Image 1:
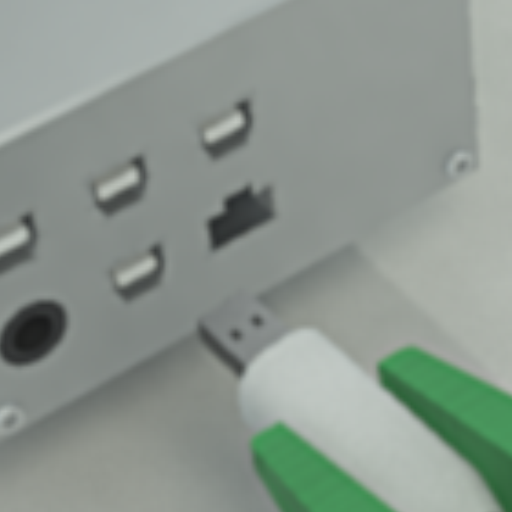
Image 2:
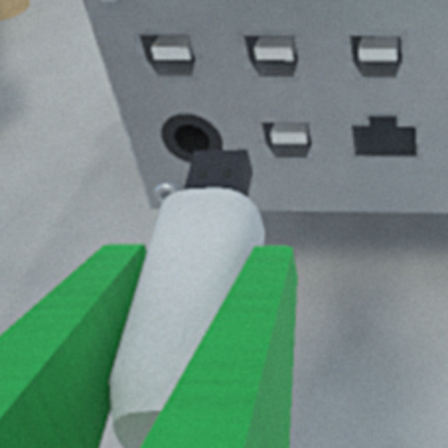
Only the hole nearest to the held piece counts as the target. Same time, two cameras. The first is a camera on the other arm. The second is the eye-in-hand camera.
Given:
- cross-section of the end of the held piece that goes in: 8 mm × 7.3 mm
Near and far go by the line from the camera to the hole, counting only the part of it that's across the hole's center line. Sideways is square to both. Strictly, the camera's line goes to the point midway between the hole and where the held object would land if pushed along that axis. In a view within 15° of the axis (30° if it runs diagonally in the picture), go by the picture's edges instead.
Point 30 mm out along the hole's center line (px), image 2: x=233, y=157
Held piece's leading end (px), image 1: x=222, y=321
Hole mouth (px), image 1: x=121, y=187
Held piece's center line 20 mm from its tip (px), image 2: x=204, y=261
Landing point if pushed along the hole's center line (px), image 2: x=264, y=70
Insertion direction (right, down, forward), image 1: [-0.54, -0.48, 0.69]
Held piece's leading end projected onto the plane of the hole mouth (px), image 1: x=112, y=207

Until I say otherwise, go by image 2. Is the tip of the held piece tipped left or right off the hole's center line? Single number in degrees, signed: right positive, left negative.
-6
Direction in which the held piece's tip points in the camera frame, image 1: [-0.61, -0.49, 0.62]
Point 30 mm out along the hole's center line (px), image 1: x=237, y=305

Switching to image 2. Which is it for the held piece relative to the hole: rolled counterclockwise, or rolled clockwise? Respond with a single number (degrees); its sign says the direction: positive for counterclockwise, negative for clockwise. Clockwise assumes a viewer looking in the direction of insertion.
0

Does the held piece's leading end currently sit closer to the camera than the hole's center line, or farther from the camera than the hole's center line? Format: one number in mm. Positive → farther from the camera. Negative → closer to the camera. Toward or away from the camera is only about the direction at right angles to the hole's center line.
3.4
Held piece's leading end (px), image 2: x=226, y=167
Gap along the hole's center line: 28.7 mm
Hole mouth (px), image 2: x=273, y=56

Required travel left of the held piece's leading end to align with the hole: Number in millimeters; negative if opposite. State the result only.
-0.4
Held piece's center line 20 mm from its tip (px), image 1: x=319, y=410
